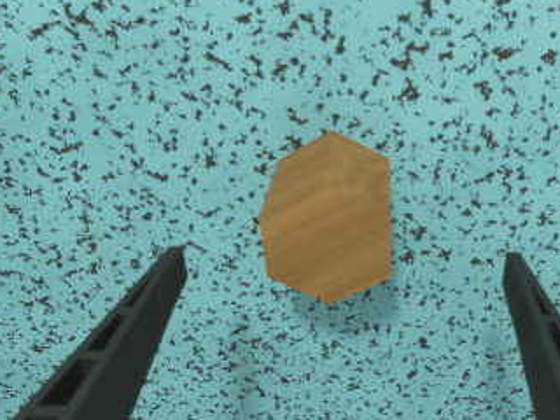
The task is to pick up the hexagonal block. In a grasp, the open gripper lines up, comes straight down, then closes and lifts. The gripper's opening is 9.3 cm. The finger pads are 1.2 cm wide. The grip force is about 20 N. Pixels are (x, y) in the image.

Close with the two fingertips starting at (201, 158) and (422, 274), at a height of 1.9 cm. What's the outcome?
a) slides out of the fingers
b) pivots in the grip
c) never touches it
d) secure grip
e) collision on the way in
d
